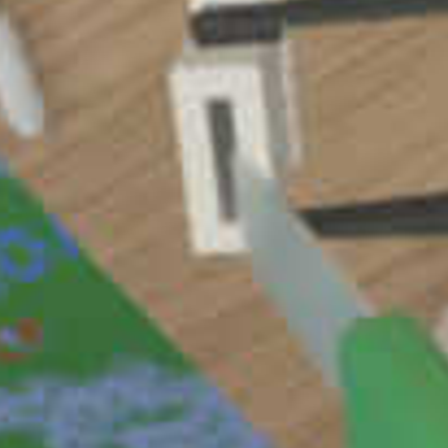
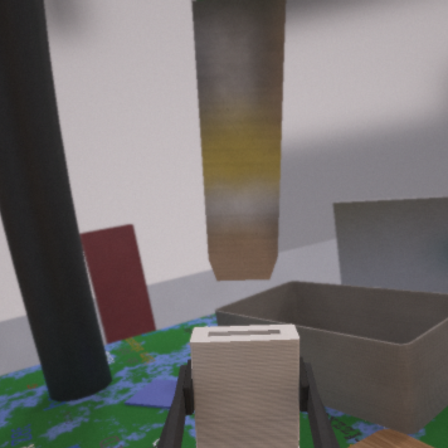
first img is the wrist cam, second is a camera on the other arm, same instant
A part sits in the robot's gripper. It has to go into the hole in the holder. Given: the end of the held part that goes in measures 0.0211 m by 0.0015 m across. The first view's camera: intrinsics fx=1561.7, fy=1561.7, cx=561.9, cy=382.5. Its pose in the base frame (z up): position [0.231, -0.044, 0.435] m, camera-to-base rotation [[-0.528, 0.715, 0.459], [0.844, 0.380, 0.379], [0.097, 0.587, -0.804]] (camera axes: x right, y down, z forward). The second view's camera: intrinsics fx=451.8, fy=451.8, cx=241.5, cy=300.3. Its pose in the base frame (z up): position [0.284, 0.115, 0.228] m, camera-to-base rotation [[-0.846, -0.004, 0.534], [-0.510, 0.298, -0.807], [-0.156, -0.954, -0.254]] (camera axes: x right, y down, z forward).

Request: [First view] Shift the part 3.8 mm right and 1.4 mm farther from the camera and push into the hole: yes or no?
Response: No. That move goes the wrong way. Swing the part's back end 18 degrees left and 7 degrees farther from the camera, pivoting on its tip. Move the part 3.8 mm left and 1.4 mm farther from the camera. Then guide it straight in.

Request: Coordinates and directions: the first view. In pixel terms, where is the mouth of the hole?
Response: (226, 162)

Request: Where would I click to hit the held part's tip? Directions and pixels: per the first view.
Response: (239, 200)

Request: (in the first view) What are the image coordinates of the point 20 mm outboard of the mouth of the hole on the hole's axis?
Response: (215, 204)

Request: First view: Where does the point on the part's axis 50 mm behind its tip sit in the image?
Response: (326, 317)

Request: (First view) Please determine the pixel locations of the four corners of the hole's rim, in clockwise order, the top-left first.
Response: (204, 98), (231, 97), (246, 224), (220, 225)

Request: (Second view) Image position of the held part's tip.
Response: (243, 279)

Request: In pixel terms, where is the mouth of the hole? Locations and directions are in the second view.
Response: (244, 332)

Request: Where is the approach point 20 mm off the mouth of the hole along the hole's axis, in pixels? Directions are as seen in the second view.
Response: (242, 274)

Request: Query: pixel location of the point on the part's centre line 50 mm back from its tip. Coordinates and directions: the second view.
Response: (240, 110)

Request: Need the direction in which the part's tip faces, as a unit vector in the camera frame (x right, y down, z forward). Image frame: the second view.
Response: [0.02, 0.83, 0.56]

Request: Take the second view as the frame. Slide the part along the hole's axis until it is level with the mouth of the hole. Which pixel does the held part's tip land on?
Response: (244, 336)

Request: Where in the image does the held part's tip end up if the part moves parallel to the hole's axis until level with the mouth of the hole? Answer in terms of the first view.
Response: (248, 161)

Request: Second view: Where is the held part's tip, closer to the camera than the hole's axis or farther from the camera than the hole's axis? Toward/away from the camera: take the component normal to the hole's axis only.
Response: Closer

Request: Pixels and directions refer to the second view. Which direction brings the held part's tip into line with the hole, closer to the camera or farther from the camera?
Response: Farther
